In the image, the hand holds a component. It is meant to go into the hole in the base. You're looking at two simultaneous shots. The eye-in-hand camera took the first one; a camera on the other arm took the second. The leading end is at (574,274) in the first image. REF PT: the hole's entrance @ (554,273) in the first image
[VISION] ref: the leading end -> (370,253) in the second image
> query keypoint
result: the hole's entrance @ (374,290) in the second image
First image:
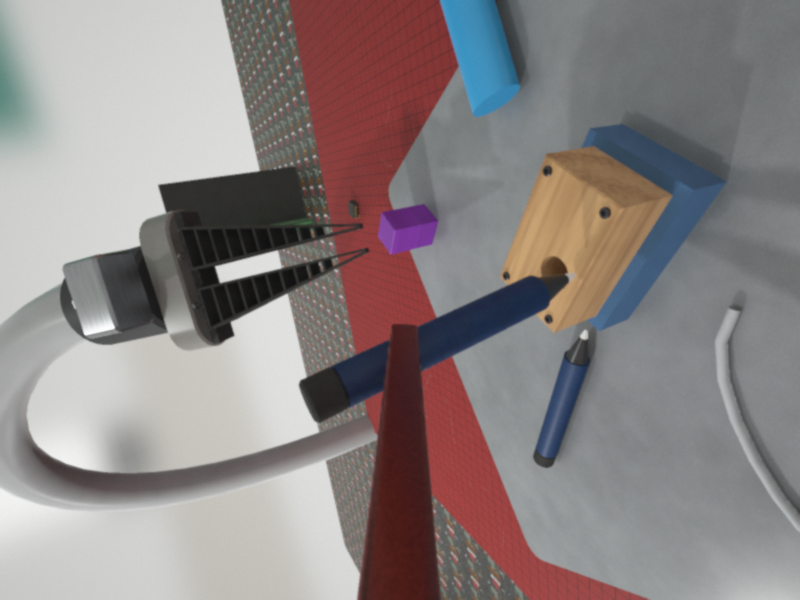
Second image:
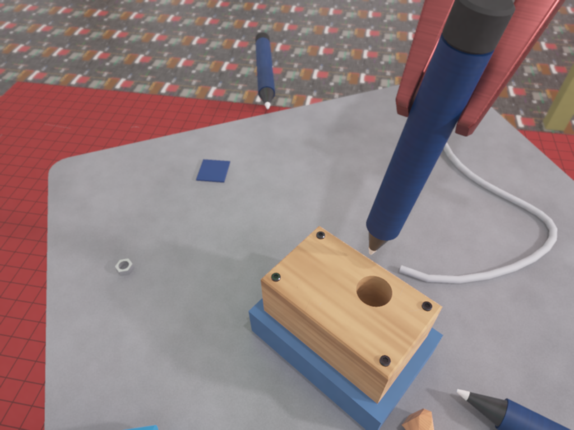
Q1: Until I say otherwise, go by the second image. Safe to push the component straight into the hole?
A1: No. Swing the component's back end 7 degrees left, pivoting on its leading end. Shift the component 0.006 m right and 0.017 m toward the camera. Then push it straight in.
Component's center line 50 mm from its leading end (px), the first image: (485,317)
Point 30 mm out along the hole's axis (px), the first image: (506,288)
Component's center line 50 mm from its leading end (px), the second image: (401,187)
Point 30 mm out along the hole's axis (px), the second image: (383,255)
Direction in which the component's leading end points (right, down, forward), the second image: [-0.10, 0.61, 0.78]
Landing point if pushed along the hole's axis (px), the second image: (369,260)
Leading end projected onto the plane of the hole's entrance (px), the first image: (583,271)
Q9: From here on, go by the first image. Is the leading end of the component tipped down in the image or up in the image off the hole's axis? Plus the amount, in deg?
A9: Up, 6 degrees
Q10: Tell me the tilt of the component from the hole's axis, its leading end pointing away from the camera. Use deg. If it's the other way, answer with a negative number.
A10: -4
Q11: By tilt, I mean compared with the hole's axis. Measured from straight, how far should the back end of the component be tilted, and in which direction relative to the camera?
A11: 4°, toward the camera
